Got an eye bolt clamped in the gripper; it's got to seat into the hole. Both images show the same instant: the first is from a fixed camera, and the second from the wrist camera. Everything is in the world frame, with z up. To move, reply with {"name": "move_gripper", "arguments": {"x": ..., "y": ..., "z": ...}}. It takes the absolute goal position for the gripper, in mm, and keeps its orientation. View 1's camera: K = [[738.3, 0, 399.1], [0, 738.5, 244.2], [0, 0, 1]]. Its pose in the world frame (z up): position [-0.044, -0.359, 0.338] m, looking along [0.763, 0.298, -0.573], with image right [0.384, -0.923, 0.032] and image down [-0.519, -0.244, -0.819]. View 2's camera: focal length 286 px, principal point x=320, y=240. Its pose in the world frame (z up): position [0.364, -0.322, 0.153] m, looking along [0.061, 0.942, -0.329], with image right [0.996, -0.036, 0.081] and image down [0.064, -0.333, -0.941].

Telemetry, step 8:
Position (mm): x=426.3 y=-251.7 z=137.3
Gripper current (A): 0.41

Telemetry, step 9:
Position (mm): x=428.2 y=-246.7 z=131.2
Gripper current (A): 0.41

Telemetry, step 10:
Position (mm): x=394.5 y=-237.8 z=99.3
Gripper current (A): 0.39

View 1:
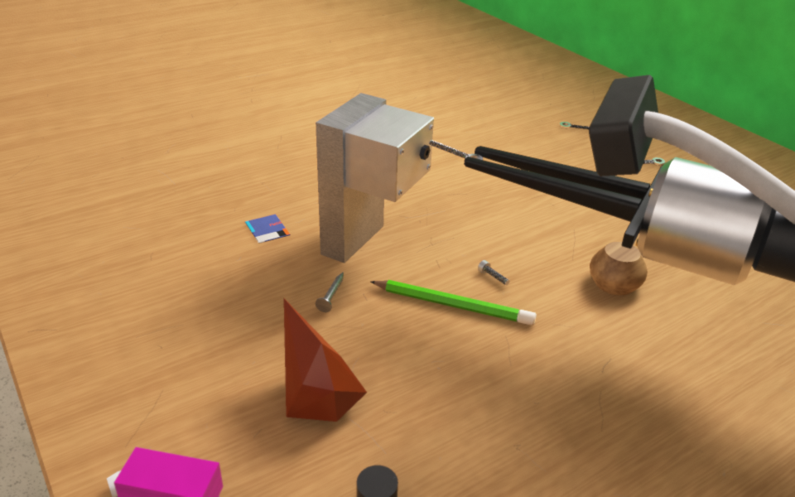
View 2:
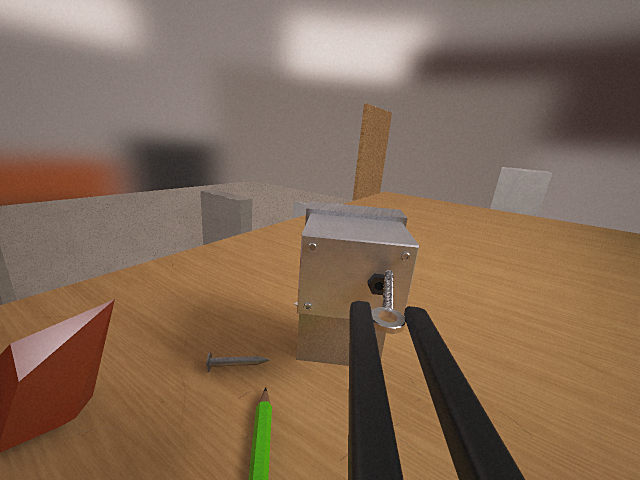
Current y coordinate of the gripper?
-237.8
